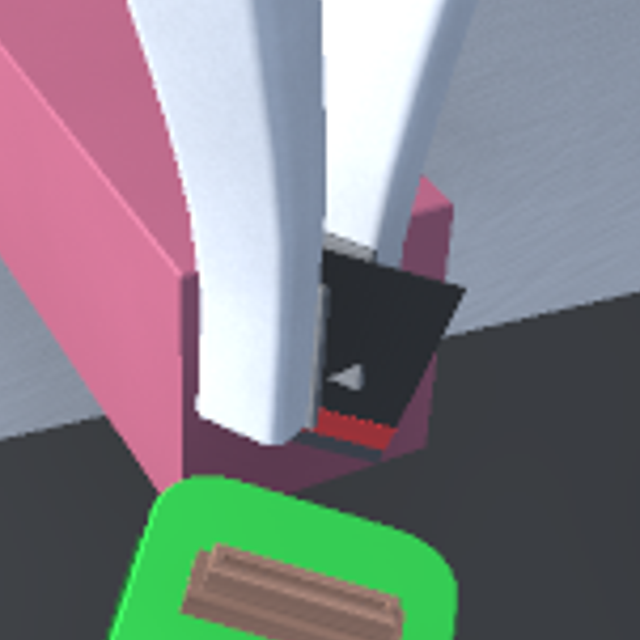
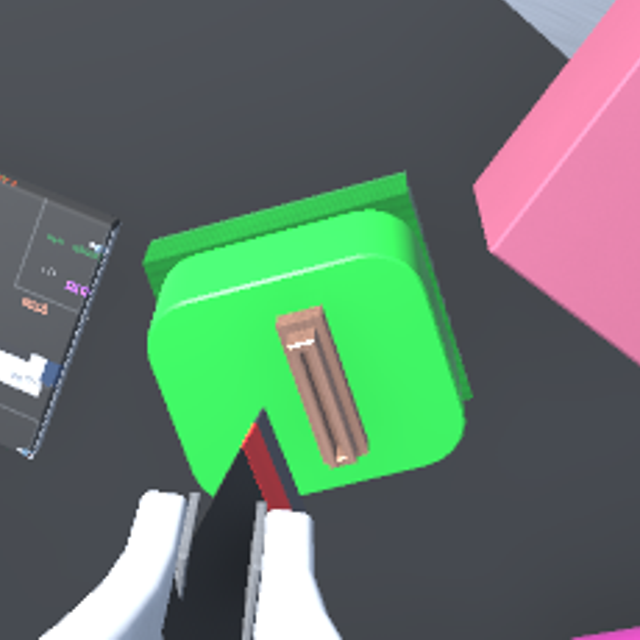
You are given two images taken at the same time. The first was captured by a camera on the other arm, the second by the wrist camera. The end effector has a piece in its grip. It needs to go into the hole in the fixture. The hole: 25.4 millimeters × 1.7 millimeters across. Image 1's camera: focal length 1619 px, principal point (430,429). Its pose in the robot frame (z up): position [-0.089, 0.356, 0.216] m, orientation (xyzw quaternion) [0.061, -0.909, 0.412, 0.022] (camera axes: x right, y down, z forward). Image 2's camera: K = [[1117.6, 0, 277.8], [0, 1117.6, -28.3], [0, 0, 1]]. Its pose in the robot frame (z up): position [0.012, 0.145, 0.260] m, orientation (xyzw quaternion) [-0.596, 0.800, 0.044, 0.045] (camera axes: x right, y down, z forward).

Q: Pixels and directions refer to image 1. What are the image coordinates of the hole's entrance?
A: (307,582)
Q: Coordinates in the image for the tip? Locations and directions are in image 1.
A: (293,440)
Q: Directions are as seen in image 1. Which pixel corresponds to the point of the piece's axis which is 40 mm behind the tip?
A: (357,279)
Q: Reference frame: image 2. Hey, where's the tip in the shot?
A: (287,466)
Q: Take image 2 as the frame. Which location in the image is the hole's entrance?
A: (322,406)
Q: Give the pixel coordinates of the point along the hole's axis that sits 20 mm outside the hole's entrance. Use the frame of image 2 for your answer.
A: (321,472)
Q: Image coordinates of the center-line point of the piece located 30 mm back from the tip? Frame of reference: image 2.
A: (220,603)
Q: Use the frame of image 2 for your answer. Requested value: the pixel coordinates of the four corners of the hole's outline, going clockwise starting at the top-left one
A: (299,353), (307,351), (345,457), (336,459)
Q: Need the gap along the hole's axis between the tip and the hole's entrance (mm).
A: 29.6 mm
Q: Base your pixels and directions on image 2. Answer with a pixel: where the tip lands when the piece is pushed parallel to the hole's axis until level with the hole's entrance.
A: (293,368)
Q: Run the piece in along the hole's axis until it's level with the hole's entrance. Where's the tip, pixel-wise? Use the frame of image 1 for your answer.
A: (240,577)
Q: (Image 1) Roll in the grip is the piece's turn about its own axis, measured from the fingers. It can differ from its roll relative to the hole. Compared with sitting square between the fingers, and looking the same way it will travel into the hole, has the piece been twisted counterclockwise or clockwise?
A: counterclockwise
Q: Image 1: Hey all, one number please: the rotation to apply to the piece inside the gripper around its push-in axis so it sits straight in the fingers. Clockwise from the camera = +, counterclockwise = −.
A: 29°
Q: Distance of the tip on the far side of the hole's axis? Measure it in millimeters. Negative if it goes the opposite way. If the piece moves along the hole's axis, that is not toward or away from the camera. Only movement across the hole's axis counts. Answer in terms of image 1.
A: -4.1
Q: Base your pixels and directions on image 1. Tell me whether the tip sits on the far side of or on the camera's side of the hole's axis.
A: camera's side
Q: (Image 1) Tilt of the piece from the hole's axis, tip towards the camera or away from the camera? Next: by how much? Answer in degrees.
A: away, 18°
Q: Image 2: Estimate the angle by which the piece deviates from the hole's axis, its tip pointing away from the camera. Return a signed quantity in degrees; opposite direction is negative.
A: -5
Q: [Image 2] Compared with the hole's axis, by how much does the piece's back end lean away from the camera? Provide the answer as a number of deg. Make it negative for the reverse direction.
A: 5
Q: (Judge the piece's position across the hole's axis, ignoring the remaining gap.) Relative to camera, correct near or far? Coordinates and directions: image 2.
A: Far
